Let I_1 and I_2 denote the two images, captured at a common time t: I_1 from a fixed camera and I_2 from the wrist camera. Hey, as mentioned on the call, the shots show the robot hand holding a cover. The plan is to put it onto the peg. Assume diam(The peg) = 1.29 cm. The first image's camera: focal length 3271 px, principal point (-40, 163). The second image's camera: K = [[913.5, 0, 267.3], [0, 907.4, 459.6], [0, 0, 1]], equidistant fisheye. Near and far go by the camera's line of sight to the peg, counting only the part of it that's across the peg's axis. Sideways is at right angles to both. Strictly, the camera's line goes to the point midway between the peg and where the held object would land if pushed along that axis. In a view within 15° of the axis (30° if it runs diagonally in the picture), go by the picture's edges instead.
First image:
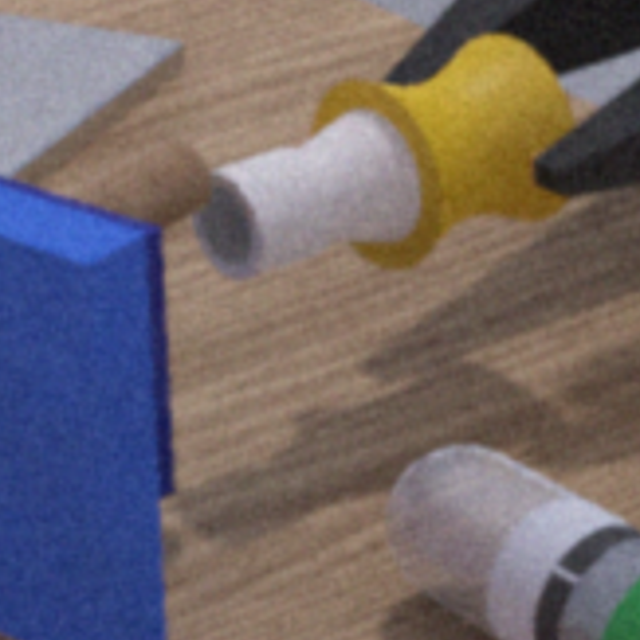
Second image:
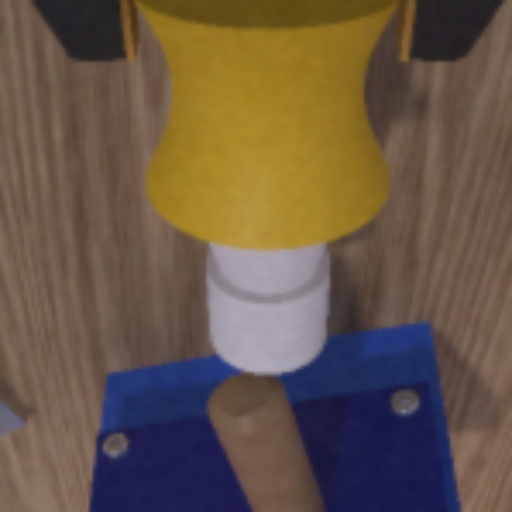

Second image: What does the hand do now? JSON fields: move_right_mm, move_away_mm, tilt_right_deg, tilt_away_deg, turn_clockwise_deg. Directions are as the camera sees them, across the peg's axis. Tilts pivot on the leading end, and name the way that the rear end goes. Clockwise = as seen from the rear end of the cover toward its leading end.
{"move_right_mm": -7.1, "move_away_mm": -8.3, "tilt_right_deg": -13, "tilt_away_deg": 2, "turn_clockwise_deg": 0}
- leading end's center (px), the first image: (225, 227)
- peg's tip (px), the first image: (189, 171)
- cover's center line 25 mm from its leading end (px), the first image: (343, 186)
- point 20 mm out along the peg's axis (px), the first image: (265, 130)
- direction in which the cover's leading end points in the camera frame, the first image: [-0.83, 0.26, -0.50]
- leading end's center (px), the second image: (268, 332)
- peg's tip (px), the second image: (243, 393)
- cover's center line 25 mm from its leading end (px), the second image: (268, 211)
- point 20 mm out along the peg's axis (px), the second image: (209, 308)
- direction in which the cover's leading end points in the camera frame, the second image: [0.00, 0.59, 0.80]
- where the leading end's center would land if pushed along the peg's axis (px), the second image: (272, 343)
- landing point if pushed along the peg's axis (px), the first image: (214, 233)
